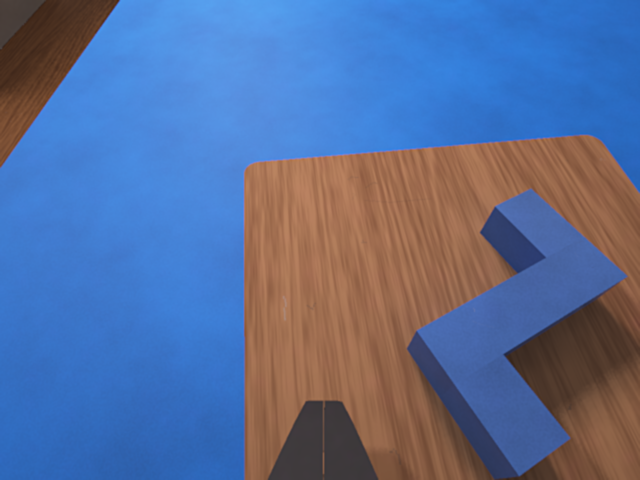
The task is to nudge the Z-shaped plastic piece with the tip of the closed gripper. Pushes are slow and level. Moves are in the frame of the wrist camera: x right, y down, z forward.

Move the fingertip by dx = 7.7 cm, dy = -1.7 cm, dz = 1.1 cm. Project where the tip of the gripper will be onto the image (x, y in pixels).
(525, 349)

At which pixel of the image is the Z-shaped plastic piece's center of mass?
(515, 313)

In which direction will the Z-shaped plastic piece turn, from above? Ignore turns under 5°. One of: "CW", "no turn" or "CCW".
CCW
